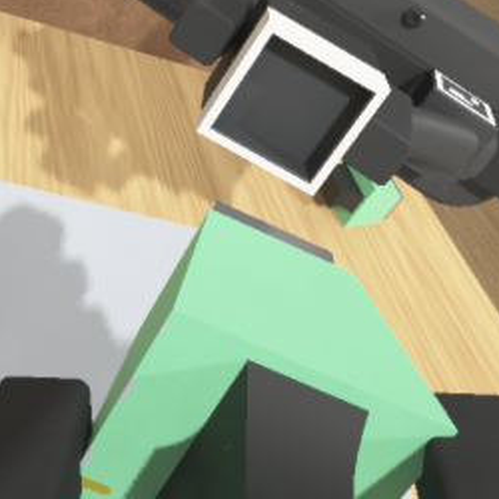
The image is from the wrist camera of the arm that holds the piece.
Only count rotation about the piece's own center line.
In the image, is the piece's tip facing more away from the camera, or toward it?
away
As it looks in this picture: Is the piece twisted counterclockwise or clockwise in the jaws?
clockwise
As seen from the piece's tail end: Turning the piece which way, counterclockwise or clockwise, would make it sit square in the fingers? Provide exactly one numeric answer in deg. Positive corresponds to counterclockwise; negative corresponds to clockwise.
+27
